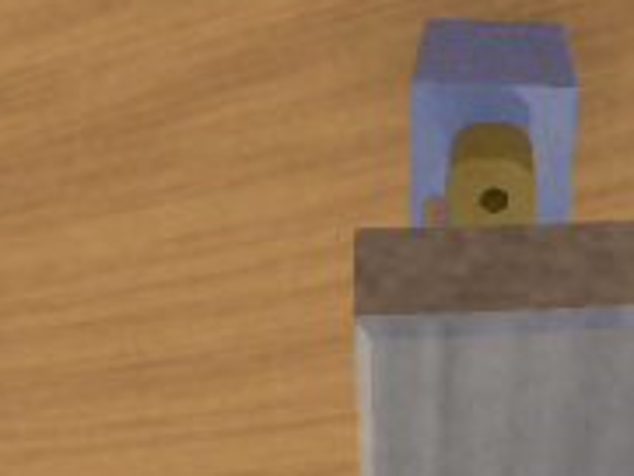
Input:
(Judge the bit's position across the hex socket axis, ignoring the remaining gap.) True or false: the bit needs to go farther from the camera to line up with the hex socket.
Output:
True
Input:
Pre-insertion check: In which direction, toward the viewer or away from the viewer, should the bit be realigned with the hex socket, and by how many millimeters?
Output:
Away from the viewer, 3.3 mm
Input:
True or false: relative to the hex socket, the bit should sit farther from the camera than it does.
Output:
True
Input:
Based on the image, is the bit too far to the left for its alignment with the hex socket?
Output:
Yes
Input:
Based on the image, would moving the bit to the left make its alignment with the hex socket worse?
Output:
Yes
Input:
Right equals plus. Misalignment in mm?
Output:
-10.8 mm
